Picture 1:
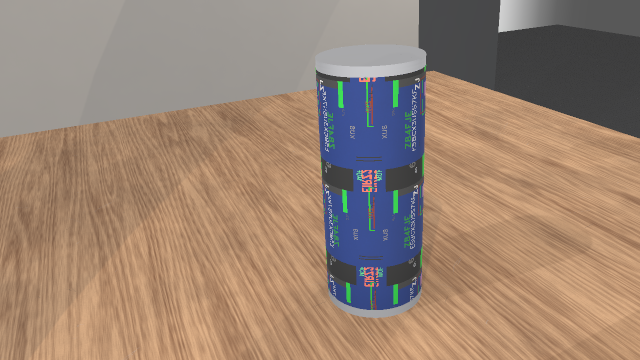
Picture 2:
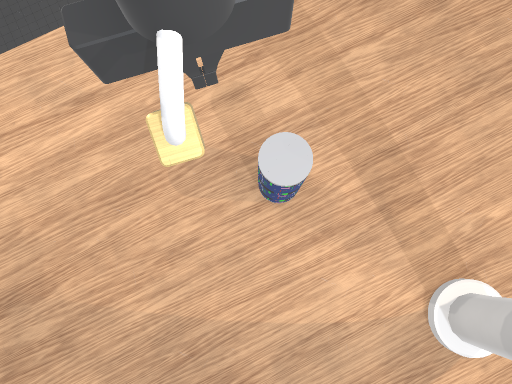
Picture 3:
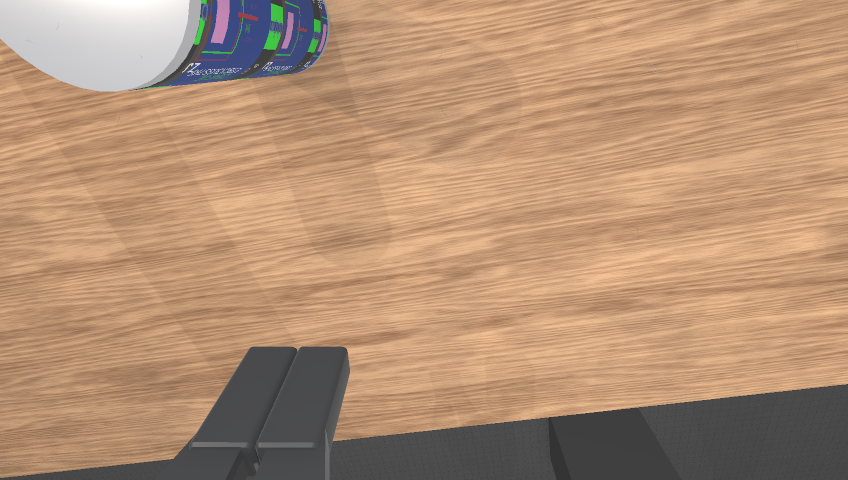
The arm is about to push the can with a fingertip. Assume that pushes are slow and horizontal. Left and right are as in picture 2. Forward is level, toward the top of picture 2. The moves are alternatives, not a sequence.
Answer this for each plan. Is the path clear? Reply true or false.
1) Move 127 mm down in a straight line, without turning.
true
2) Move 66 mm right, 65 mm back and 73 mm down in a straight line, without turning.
false
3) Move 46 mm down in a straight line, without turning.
true
